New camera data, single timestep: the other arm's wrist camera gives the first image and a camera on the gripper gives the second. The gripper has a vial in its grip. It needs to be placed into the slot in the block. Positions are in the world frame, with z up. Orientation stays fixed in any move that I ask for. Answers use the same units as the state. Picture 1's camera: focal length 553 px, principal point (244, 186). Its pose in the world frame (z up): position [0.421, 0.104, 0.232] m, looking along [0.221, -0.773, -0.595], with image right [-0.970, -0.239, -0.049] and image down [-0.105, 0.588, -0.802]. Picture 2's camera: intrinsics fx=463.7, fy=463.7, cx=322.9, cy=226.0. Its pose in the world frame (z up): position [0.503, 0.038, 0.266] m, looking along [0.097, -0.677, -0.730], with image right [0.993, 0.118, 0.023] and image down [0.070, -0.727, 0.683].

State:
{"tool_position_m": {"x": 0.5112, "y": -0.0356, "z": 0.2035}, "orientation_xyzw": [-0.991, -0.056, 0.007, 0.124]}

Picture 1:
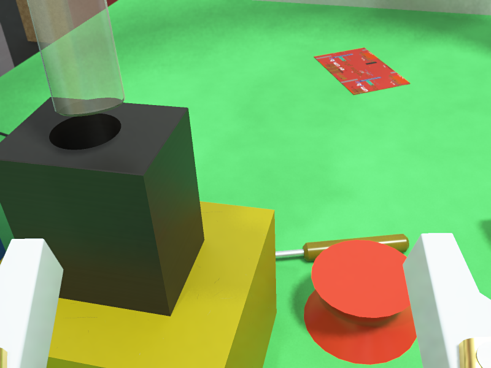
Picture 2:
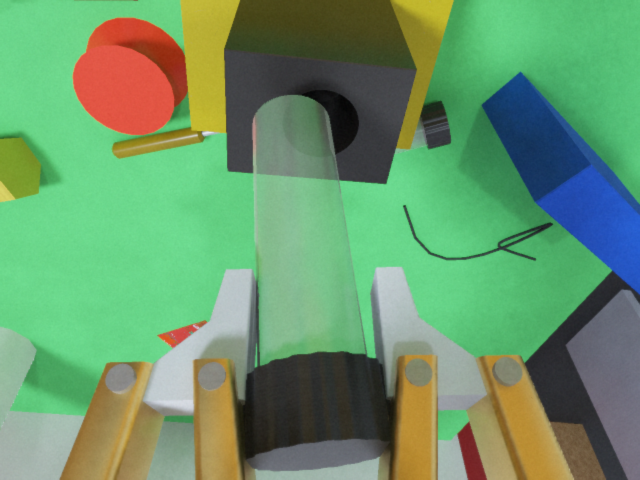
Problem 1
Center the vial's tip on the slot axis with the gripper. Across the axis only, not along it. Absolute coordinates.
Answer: {"x": 0.5204, "y": -0.0434, "z": 0.2035}
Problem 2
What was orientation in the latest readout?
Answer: [-0.991, -0.056, 0.007, 0.124]
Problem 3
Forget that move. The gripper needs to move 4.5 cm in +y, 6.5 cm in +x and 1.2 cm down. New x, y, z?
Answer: {"x": 0.5762, "y": 0.0094, "z": 0.1915}
